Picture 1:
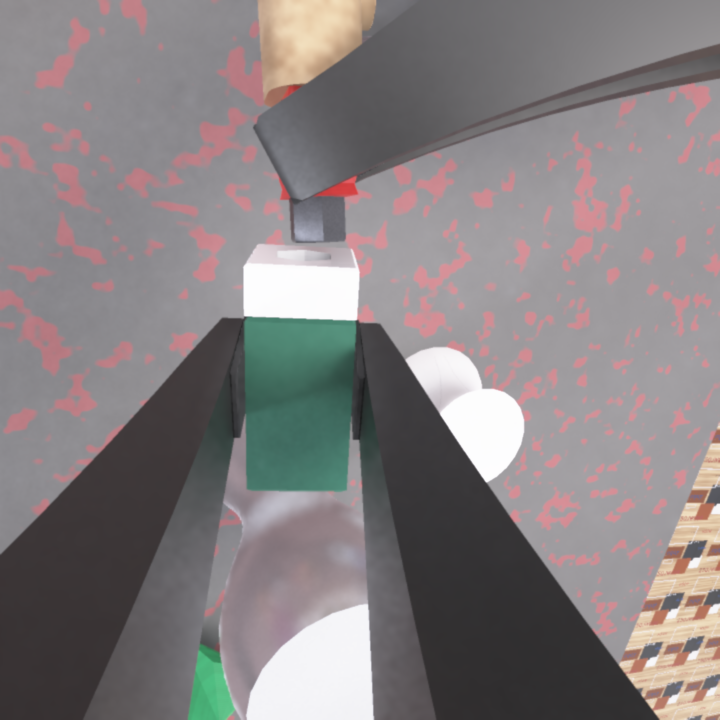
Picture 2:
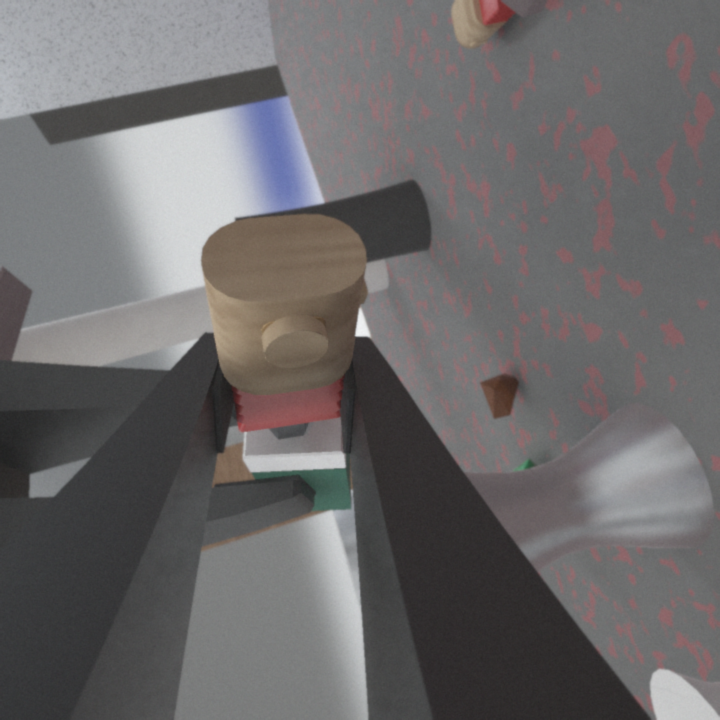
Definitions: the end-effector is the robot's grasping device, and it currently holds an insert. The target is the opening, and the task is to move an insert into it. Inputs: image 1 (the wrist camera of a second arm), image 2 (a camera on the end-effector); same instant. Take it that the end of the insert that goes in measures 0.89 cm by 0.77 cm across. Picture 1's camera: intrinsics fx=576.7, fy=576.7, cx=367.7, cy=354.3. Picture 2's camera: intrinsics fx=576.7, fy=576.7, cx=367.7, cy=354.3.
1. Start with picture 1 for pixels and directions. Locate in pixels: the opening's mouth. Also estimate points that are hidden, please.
(303,255)
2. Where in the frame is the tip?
(318,241)
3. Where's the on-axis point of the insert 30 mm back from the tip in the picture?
(308,26)
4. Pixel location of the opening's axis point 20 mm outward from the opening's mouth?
(307,117)
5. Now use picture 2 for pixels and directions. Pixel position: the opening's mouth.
(293,412)
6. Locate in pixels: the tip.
(287,419)
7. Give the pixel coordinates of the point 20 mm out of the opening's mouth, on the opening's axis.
(277,358)
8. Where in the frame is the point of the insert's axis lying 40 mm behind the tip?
(285,260)
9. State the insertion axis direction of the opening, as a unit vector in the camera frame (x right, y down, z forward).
[0.01, 0.50, 0.87]
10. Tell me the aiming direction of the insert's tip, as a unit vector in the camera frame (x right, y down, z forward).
[-0.11, 0.56, 0.82]
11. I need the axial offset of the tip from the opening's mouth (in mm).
2.3 mm
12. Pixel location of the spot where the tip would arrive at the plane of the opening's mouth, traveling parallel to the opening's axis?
(289,424)
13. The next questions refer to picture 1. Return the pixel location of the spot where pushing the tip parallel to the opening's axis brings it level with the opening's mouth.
(317,256)
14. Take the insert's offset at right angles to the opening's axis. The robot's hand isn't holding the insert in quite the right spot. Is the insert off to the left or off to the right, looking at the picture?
It's off to the right.
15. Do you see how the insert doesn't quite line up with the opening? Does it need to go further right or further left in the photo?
It needs to go further left.
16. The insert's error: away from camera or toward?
Toward the camera.
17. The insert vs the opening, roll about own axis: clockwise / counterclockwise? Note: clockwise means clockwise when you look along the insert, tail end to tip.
Counterclockwise
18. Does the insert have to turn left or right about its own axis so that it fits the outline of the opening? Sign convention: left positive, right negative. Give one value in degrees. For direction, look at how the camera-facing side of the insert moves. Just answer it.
+10
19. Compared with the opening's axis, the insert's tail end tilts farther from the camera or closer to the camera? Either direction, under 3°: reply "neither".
Farther
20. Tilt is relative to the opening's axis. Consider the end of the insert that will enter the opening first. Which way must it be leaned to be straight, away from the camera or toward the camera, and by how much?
Away from the camera, 7°
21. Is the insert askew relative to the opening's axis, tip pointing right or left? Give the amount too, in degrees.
Right, 4°
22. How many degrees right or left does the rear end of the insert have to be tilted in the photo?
4° right.
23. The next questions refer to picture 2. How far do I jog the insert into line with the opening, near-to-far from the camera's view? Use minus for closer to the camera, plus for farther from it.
+1.9 mm
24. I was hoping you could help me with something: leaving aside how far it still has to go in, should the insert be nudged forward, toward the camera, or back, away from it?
back
